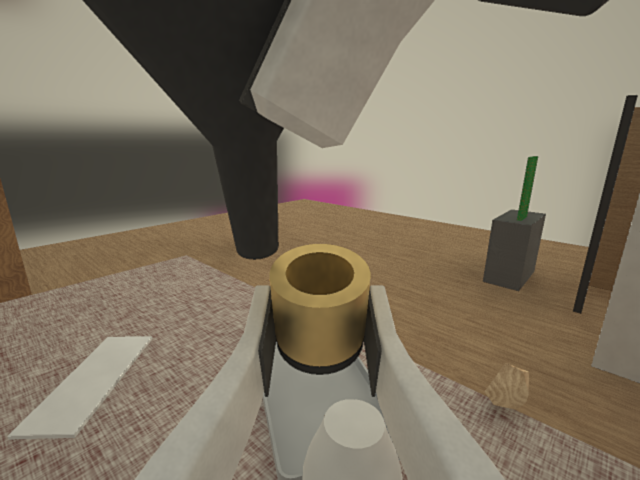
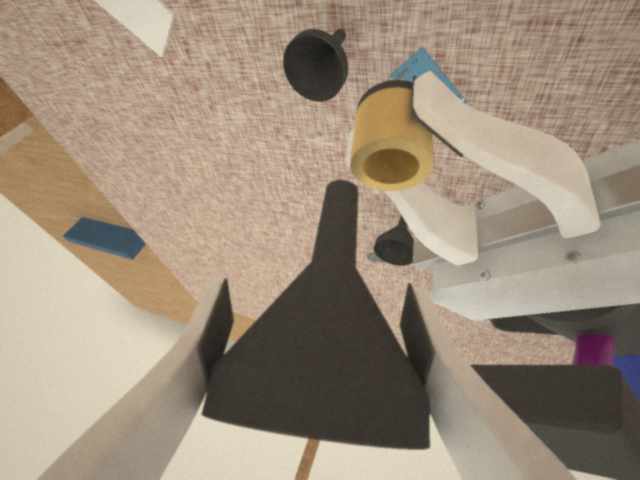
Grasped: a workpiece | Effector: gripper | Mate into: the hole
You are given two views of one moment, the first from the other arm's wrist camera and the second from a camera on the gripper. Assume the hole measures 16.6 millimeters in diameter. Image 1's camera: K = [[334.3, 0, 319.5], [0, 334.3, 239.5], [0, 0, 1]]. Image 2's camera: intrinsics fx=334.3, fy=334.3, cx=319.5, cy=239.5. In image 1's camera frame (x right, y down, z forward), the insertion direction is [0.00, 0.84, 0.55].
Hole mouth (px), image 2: (390, 167)
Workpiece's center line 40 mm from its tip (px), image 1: (236, 69)
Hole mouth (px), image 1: (319, 271)
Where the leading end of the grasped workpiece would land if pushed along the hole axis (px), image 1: (259, 258)
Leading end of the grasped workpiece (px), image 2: (342, 189)
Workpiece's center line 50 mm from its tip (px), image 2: (323, 349)
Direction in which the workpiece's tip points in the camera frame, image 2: [0.13, -0.89, 0.43]
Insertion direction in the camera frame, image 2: [0.14, -0.89, 0.43]

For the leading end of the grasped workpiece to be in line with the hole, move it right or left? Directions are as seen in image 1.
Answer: Right

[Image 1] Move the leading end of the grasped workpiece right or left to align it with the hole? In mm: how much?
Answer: Right, 15 mm
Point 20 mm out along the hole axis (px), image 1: (319, 196)
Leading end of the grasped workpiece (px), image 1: (257, 247)

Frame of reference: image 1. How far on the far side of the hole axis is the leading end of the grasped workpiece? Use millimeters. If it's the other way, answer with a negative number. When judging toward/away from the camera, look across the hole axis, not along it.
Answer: 7
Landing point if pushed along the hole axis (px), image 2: (343, 180)

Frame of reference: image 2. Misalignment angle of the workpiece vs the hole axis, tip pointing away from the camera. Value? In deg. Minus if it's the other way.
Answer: 0
